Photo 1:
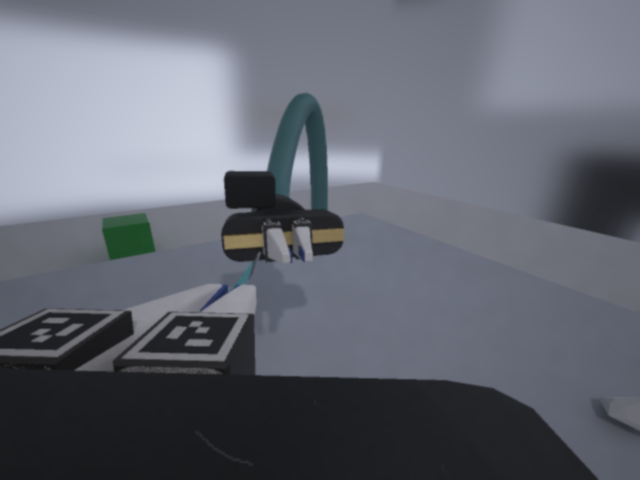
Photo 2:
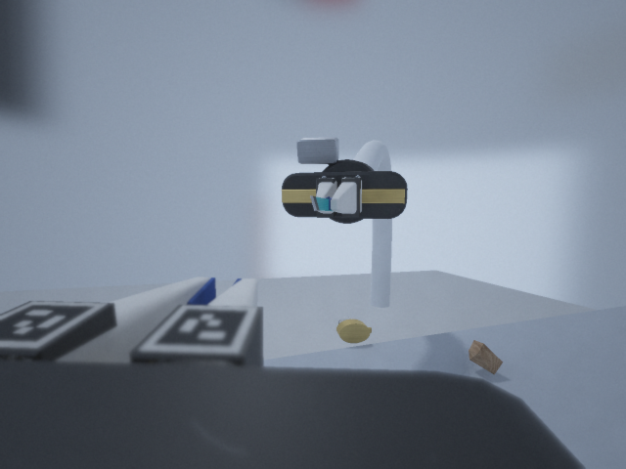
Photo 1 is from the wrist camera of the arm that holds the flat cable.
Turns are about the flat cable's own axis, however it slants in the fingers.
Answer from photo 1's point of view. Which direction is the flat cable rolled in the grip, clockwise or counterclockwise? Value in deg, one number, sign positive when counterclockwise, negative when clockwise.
-18
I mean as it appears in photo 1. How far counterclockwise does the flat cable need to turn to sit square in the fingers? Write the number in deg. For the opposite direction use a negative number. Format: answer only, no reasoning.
18
